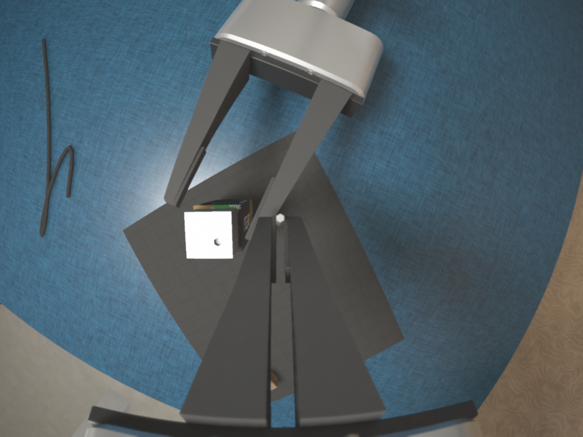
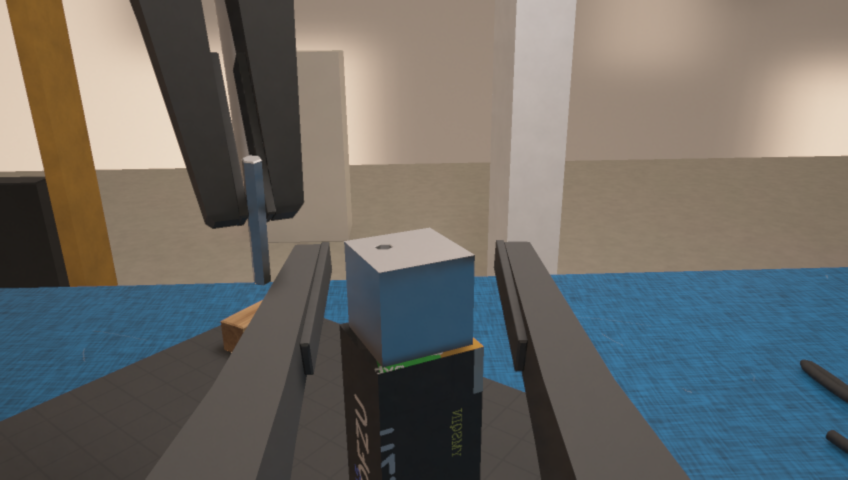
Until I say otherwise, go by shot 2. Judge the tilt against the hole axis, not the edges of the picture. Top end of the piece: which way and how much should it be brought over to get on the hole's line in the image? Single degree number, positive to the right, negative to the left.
-2°
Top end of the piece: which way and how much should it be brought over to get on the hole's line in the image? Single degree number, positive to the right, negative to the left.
-2°
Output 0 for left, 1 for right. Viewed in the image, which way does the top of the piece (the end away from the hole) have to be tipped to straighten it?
0
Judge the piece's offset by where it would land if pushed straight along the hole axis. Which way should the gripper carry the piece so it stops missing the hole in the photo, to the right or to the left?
It should carry it to the right.
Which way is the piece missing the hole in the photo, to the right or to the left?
It's missing it to the left.
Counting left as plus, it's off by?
33.4 mm
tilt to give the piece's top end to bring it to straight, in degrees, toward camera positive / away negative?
-11°
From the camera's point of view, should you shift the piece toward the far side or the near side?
The far side
